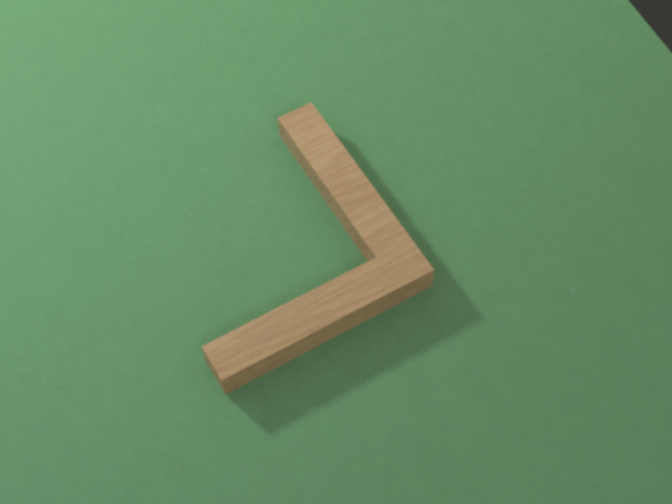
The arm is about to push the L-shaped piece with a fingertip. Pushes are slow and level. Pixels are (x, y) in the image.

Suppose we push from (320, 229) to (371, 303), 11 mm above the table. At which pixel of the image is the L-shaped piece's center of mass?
(331, 252)

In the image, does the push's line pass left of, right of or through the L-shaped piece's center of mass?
Through it

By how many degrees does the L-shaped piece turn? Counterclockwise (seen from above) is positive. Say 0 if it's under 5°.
0
